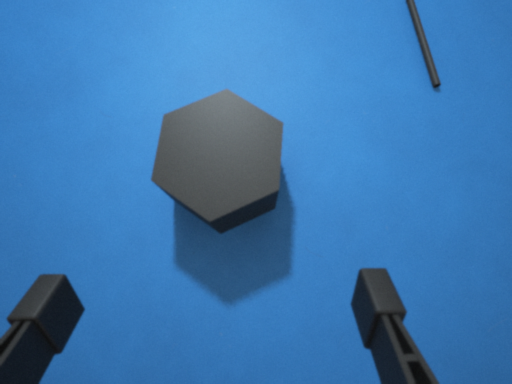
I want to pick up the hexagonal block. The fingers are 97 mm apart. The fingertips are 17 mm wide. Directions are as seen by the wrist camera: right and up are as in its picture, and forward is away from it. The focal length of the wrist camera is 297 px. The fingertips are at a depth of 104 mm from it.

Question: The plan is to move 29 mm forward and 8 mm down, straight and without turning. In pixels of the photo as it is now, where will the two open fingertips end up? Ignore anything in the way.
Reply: [117, 289] and [333, 285]

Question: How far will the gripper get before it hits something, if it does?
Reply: All the way

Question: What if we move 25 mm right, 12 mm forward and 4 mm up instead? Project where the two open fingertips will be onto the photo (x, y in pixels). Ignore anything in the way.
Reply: [159, 271] and [407, 266]

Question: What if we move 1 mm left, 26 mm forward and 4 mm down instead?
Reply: [110, 281] and [331, 277]

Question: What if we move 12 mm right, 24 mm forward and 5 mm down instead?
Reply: [139, 285] and [364, 281]

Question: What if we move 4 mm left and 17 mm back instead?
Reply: [25, 312] and [358, 306]
